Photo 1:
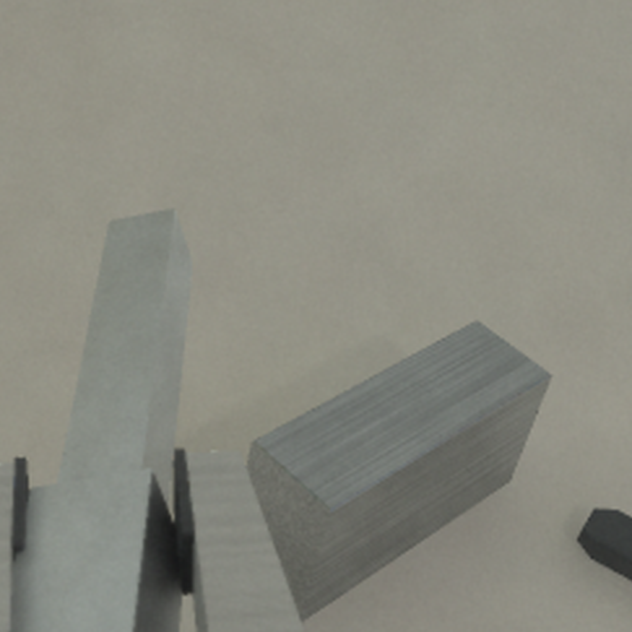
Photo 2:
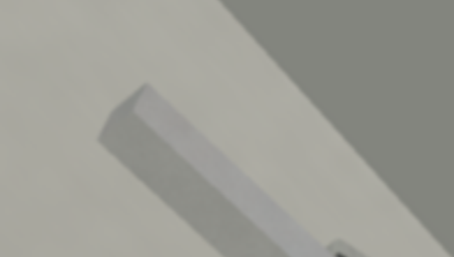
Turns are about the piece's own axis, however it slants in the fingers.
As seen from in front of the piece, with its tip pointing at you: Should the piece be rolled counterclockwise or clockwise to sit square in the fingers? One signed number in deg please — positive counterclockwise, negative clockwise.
16
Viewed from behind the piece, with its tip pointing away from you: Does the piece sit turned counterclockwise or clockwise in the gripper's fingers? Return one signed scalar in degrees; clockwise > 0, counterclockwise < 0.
-16
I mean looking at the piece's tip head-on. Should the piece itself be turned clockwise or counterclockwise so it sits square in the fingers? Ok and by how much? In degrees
Counterclockwise, 16 deg
